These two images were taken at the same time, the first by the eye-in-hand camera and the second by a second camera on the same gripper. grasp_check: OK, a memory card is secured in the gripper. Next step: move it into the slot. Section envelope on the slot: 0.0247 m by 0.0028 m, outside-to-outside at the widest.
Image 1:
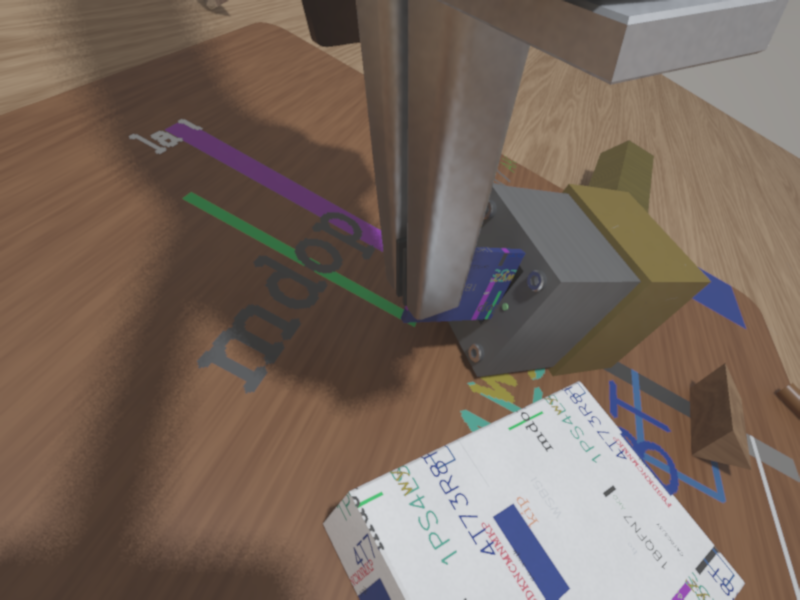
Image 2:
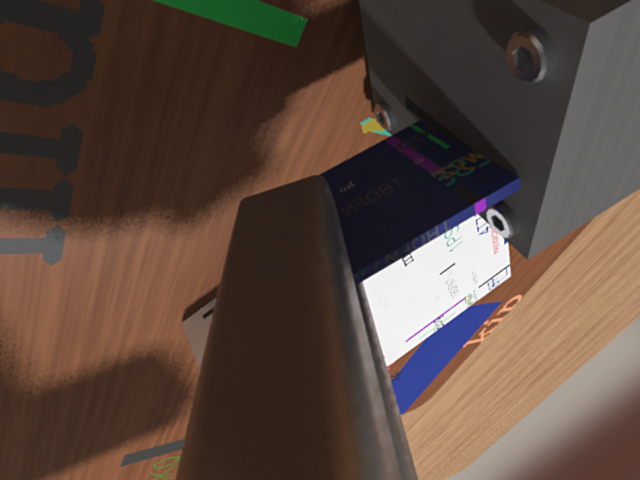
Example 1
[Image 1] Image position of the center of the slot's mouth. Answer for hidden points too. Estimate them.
x=499, y=296

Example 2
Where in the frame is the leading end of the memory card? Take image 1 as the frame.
x=505, y=285

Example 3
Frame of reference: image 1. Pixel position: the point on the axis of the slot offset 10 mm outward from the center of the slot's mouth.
x=473, y=296

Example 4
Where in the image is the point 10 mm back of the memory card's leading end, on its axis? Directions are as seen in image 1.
x=480, y=285

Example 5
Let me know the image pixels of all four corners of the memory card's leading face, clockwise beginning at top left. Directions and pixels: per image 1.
x=521, y=249, x=526, y=253, x=491, y=318, x=487, y=314

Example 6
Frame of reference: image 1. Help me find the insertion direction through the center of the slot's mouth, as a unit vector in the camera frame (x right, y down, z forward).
[0.84, -0.02, 0.54]

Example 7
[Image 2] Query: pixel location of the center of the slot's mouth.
x=448, y=136

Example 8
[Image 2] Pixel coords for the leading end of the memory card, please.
x=465, y=150

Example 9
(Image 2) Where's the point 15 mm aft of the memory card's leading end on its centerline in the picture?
x=386, y=194

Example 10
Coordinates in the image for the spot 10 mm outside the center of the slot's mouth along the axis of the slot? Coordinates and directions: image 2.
x=398, y=165

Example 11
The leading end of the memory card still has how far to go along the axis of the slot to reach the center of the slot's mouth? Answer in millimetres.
0.2 mm

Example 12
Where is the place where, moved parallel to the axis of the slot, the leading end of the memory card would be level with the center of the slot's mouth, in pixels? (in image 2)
x=466, y=149

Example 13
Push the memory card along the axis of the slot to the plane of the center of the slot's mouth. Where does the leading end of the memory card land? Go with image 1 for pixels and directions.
x=506, y=285

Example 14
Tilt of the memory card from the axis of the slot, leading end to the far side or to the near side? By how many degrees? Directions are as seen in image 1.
0.6° to the near side

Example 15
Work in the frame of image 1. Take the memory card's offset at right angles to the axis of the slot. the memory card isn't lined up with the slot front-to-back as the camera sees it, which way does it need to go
back, away from the camera

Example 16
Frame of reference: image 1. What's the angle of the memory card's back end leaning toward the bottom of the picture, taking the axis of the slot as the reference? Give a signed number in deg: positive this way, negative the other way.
-0.3

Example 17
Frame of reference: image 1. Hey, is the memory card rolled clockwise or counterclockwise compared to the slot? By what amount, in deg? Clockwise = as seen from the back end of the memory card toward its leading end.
11.5° counterclockwise

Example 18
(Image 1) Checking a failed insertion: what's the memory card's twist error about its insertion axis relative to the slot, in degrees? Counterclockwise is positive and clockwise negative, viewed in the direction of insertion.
11.5°

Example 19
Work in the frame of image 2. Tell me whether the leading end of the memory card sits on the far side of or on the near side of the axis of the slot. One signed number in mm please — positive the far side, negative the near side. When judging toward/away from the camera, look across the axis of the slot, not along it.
-3.1

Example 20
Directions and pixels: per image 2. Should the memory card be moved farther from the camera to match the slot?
Yes
